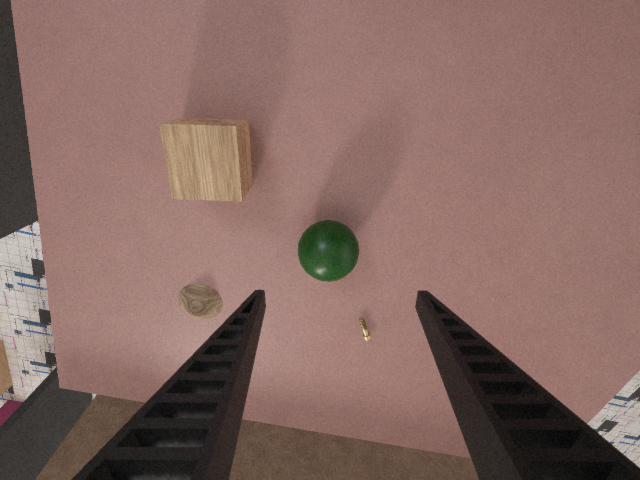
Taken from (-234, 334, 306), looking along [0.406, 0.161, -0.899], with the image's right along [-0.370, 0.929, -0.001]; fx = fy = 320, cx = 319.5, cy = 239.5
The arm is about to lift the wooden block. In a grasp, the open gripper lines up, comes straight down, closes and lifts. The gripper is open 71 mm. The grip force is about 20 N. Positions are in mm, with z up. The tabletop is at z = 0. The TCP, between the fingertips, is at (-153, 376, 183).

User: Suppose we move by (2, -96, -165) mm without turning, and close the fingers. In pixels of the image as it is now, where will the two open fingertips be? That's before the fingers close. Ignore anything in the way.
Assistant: (189, 154) and (269, 155)

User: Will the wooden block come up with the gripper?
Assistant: No

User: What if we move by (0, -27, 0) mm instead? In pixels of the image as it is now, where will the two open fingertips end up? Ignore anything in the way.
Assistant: (208, 280) and (364, 281)

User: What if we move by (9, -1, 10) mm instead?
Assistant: (254, 325) and (411, 326)
